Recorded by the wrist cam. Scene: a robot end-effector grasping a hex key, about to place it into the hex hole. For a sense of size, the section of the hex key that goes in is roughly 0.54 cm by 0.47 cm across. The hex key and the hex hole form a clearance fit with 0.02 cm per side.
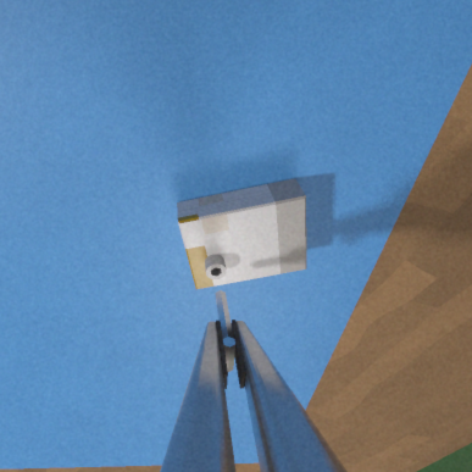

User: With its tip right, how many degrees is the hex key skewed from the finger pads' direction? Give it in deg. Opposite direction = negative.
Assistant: 0
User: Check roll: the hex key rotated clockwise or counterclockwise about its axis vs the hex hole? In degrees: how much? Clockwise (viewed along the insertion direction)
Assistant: Can't tell exactly from this view: probably between 29° clockwise and 5° counterclockwise. A closer look or another angle would help.
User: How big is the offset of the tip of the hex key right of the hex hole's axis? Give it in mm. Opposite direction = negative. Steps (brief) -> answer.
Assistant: Tip at (220, 294), hex hole at (216, 271)
Gap along the axis ≈ 10.9 mm
Pushed straight in, it lands at (217, 278)
Its miss has a component of 0.2 px right
Scale that way ≈ 2.07 px/mm
Offset = 0.2 / 2.07 = 0.1 mm
So: +0.1
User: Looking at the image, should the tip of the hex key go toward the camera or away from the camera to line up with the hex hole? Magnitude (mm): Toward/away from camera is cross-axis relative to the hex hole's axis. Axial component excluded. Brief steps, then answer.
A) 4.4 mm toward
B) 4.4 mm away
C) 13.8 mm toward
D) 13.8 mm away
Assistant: Tip at (220, 294), hex hole at (216, 271)
Gap along the axis ≈ 10.9 mm
Pushed straight in, it lands at (217, 278)
Its miss has a component of 6.8 px away from the camera
Scale that way ≈ 1.54 px/mm
Offset = 6.8 / 1.54 = 4.4 mm
So: A
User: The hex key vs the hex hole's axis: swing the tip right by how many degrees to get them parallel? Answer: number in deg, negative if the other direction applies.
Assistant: 0
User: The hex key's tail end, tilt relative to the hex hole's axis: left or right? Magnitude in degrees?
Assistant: 0°
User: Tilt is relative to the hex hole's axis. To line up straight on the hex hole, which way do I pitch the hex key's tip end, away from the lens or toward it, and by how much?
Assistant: Toward the lens, 6°
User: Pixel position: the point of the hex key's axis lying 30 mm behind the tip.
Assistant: (227, 341)
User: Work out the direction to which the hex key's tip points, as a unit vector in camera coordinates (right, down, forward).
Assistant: [-0.03, -0.51, 0.86]
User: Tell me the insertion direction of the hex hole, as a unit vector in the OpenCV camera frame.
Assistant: [-0.05, -0.60, 0.80]
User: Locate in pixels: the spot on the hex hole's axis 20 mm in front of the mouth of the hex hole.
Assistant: (221, 302)
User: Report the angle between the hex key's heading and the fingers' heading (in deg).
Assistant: 0°
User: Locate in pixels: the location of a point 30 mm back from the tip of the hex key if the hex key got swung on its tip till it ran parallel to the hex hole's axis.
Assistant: (229, 347)
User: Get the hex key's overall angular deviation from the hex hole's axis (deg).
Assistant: 6°
